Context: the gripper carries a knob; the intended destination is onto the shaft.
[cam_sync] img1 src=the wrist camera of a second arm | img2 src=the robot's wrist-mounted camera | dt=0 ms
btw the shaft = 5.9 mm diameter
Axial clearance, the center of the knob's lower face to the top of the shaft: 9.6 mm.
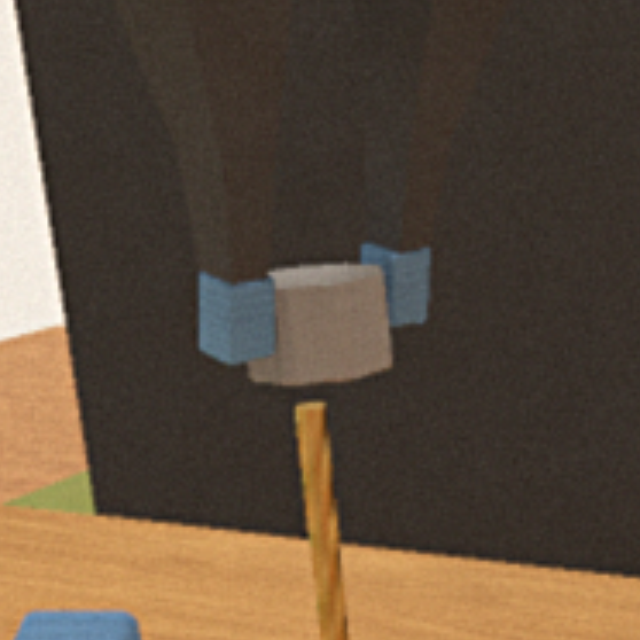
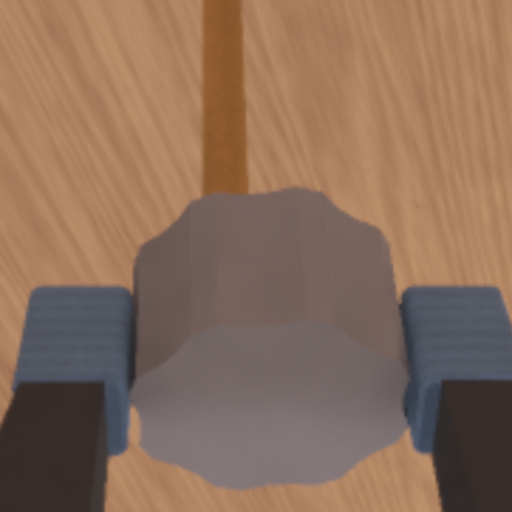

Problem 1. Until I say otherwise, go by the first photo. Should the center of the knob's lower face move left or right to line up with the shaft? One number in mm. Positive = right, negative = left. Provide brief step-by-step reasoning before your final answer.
Leading end at [322, 368], shaft at [310, 406]
Gap along the axis ≈ 9.6 mm
Pushed straight on, it lands at [327, 416]
Its miss has a component of 15.8 px right
Scale that way ≈ 5.12 px/mm
Offset = 15.8 / 5.12 = 3.1 mm
=> -3.1
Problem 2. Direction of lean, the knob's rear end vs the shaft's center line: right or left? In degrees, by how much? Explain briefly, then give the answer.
Leading end at [322, 368]
10 mm back along its center line: [316, 316]
If it were straight, that would be at [316, 316]
The difference has a component of 0.8 px left
At about 5.33 px/mm, that's 0.8 / 5.33 = 0.2 mm
Its rear end leans asin(0.2 / 10) = 1° that way, so its leading end points right
=> Left, 1°
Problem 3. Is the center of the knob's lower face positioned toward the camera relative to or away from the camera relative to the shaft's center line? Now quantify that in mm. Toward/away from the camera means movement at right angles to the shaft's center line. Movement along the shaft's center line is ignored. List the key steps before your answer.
The first photo: leading end at [322, 368], shaft at [310, 406]
The second photo: leading end at [263, 276], shaft at [226, 274]
Let g be the gap along the axis, d the offset away from the first photo's camera, and s the offset to the right in the first photo
s ≈ 3.1 mm
In the first photo it looks 7.0 mm out along the axis: 0.97 g + 0.23 d = 7.0
In the second photo it looks 3.9 mm across the axis (right is positive): -0.62 d - 0.78 s = 3.9
Solving: g = 9.6 mm, d = -10.2 mm
=> Toward, 10.2 mm
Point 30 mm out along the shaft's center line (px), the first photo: [294, 255]
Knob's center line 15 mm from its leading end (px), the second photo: [269, 389]
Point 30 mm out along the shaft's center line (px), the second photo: [230, 491]
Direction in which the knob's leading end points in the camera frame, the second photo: [-0.03, -0.69, 0.72]
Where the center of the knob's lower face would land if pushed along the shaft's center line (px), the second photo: [260, 214]
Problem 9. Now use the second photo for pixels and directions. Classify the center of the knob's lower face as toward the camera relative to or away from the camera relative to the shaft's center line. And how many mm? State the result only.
Toward, 9.8 mm
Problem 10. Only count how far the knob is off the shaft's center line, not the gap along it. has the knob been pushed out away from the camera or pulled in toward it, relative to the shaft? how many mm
pulled in toward the camera, 9.8 mm
